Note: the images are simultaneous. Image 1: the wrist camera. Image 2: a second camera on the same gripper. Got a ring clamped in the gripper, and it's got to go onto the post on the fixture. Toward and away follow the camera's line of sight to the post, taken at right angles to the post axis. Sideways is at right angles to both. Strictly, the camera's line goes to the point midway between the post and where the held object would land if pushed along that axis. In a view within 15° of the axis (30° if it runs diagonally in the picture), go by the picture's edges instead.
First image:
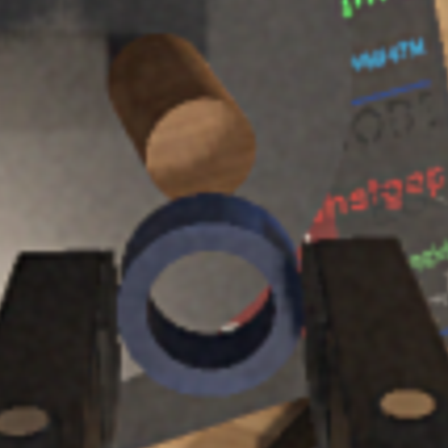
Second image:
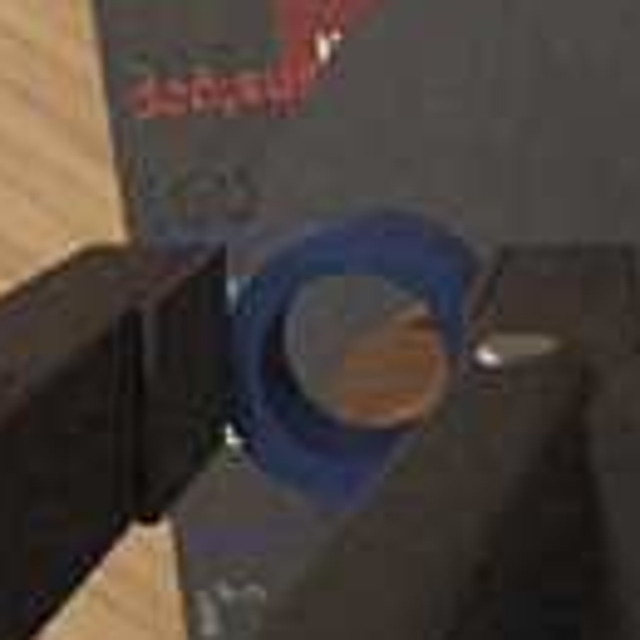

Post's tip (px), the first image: [201, 152]
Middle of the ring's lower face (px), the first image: [209, 275]
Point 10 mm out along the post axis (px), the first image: [222, 184]
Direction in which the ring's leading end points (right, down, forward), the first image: [-0.02, -0.24, 0.97]
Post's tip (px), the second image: [406, 406]
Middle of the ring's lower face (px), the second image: [374, 336]
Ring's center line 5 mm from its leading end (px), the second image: [362, 353]
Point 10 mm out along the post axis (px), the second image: [360, 439]
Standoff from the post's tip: 13.6 mm
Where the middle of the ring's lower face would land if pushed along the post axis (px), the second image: [437, 299]
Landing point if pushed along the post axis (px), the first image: [182, 226]
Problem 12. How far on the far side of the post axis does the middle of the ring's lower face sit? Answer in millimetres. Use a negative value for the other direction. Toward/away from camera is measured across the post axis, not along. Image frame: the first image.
7.2
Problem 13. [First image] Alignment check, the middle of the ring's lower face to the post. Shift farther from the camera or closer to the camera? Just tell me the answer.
Closer
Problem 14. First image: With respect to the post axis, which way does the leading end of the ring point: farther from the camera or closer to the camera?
Farther
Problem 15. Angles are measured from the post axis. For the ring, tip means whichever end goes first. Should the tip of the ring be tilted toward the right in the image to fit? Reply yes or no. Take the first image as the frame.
no
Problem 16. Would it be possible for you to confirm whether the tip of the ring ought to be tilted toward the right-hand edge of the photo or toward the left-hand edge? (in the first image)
It ought to be tilted toward the left-hand edge.
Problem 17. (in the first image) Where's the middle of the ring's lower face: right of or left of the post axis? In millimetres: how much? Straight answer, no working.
6.5 mm left
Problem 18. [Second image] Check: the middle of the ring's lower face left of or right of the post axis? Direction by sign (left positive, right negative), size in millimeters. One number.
-2.8
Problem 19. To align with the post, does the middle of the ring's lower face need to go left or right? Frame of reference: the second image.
Left
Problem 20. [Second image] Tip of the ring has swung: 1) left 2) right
1
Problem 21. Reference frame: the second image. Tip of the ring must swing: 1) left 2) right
2
